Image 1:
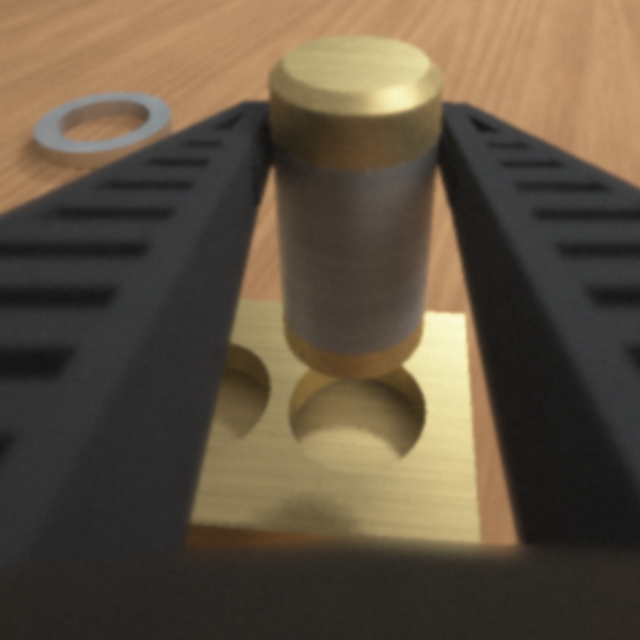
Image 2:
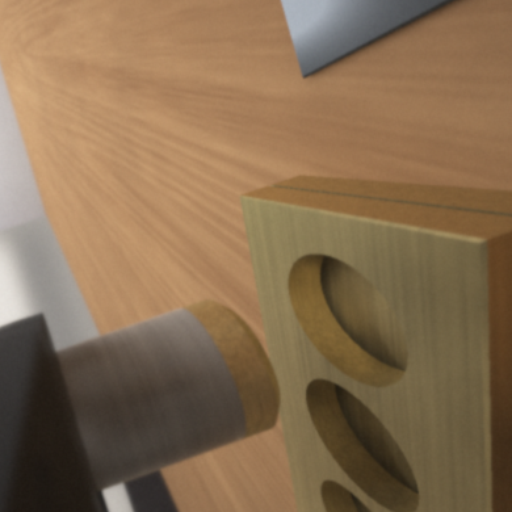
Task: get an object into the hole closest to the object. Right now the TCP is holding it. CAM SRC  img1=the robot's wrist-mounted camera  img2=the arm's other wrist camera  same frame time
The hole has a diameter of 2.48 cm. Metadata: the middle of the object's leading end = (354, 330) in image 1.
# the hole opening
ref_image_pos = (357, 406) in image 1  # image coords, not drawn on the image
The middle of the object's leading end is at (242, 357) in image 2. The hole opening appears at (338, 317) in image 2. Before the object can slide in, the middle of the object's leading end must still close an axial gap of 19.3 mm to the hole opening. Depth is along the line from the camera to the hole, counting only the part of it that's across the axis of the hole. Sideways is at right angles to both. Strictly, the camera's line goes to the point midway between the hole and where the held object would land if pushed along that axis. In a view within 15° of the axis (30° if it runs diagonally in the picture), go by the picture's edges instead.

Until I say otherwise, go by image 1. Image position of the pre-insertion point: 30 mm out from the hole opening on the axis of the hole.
(359, 278)

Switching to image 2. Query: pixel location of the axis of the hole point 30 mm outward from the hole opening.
(185, 371)

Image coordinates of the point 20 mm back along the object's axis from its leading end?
(138, 393)

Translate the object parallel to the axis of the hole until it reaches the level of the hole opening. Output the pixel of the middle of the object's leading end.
(340, 322)

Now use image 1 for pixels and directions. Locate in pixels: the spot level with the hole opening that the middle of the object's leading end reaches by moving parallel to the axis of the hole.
(353, 408)

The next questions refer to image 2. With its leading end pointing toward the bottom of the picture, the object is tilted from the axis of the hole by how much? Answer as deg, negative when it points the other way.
0
